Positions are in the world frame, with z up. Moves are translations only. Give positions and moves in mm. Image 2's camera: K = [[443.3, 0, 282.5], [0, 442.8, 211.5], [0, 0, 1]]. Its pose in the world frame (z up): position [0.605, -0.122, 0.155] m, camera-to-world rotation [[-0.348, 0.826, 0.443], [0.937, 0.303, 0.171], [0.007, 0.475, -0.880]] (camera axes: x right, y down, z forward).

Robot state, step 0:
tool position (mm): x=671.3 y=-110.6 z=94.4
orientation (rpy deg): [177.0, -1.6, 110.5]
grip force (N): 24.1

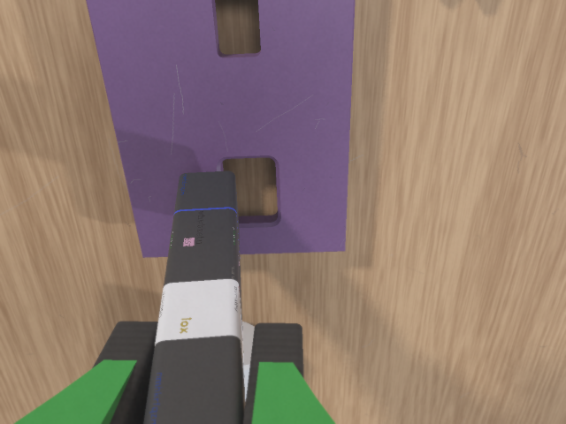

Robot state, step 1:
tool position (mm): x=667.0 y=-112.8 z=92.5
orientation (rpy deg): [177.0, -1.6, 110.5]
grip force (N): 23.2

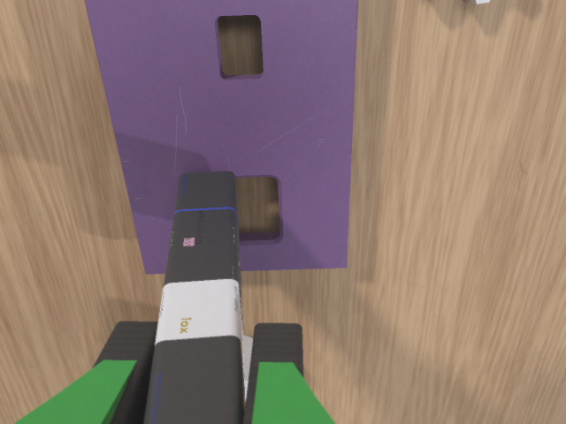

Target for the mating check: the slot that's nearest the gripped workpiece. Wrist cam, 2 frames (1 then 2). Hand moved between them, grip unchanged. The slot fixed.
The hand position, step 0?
x=671.3 y=-110.6 z=94.4
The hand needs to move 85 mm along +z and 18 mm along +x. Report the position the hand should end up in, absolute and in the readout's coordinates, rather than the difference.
x=685.0 y=-112.8 z=177.5
